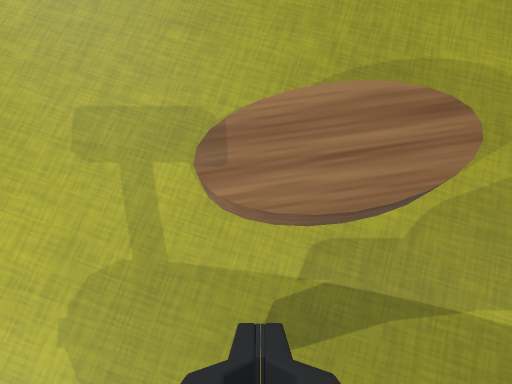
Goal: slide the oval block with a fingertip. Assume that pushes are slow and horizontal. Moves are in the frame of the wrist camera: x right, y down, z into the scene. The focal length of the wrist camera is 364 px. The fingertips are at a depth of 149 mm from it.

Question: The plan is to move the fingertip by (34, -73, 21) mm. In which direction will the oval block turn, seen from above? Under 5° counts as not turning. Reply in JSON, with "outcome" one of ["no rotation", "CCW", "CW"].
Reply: {"outcome": "no rotation"}

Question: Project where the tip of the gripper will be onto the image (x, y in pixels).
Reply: (331, 167)

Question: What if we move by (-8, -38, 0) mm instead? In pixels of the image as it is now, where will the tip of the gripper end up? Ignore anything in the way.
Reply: (239, 248)
